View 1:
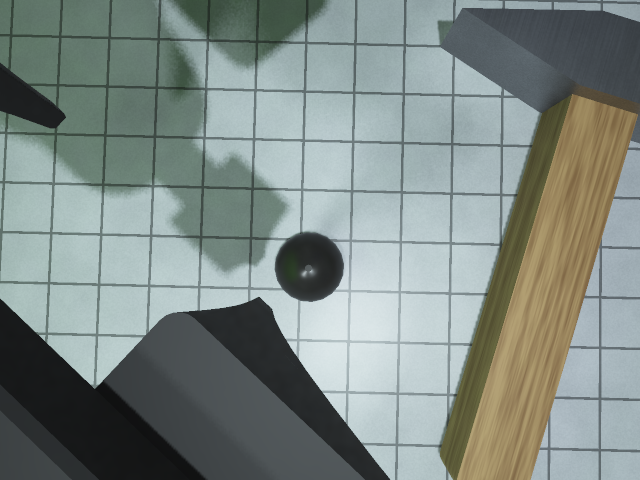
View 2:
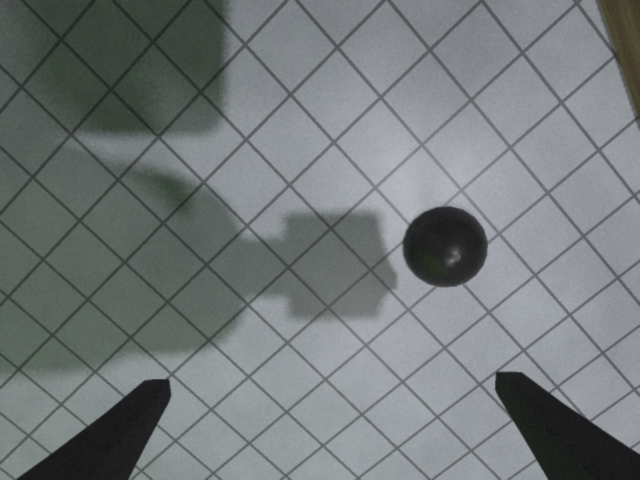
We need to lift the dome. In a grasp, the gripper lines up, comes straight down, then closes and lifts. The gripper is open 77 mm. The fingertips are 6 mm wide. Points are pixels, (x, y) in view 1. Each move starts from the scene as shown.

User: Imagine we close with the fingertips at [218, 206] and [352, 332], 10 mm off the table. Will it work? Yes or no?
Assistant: No

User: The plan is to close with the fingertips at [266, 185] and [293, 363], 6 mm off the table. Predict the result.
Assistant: A finger catches its edge, and pushes it aside.
